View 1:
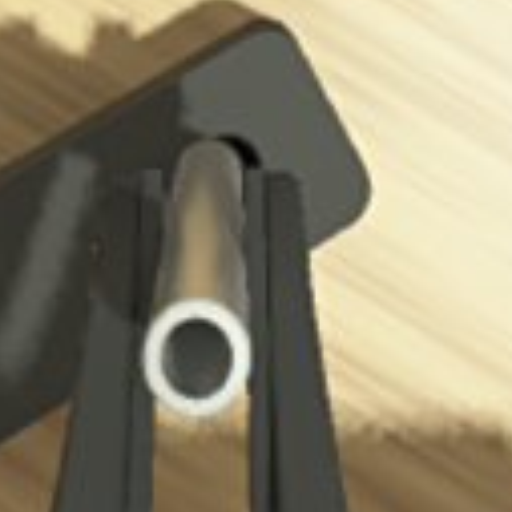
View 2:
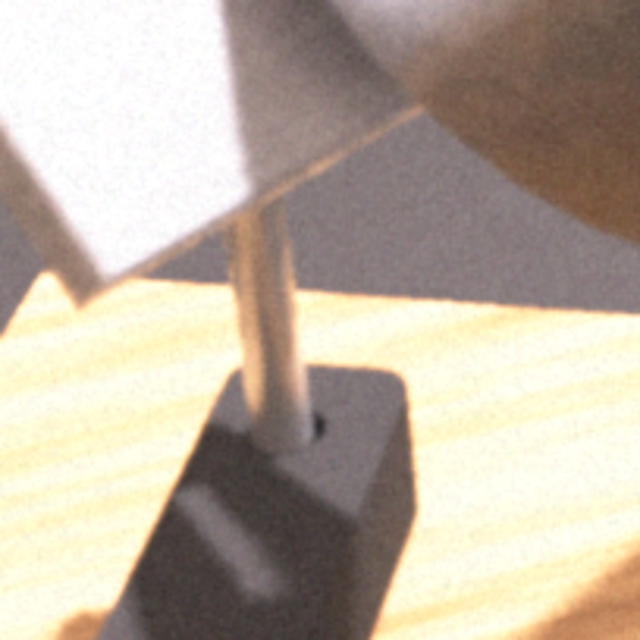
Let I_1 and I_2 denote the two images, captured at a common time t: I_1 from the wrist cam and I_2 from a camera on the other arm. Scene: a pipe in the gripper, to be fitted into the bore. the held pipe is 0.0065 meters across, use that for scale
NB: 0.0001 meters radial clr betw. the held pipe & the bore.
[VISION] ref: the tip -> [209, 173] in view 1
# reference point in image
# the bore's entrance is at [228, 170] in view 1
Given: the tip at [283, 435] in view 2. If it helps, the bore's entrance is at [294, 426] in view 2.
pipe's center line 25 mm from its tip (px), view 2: [256, 235]
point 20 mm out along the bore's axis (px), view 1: [230, 217]
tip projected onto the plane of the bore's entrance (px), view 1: [209, 173]
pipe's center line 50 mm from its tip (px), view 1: [198, 337]
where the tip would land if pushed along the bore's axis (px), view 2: [283, 436]
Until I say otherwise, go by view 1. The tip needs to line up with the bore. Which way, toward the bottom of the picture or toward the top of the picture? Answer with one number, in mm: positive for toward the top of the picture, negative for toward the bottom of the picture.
+0.3
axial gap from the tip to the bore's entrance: 0.2 mm
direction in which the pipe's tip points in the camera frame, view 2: [0.03, 0.76, 0.65]
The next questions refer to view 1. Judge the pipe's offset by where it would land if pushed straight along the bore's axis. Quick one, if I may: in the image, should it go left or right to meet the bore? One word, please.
right
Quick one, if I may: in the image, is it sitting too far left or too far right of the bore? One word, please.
left
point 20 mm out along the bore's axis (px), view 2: [274, 269]
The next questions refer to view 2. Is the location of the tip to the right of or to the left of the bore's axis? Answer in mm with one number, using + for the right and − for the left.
-1.3
